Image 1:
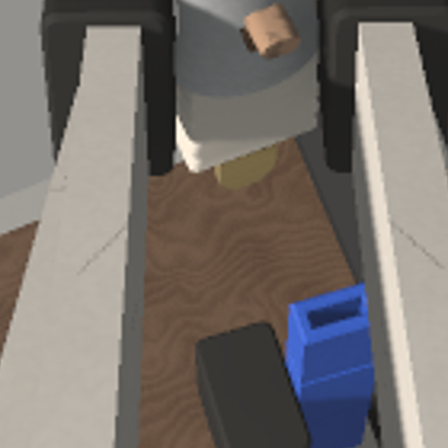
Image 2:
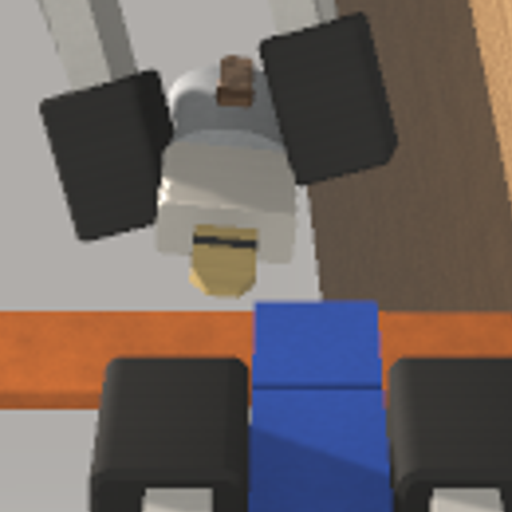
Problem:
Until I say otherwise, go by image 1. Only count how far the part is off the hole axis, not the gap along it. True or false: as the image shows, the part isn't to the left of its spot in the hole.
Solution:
False
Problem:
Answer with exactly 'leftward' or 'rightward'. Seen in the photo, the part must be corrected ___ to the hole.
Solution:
rightward
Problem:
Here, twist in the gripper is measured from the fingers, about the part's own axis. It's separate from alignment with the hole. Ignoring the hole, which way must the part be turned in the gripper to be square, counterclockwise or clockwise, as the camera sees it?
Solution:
It must be turned clockwise in the gripper.
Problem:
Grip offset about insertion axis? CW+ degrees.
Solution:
-22°
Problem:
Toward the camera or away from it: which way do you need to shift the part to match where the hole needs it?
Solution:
Toward
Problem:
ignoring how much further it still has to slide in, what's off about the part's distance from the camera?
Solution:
it's too far
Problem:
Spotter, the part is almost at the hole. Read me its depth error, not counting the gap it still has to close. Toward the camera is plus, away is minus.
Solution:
-5 mm
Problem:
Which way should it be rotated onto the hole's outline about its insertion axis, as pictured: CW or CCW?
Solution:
CW
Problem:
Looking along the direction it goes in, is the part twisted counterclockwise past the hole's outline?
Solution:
Yes.
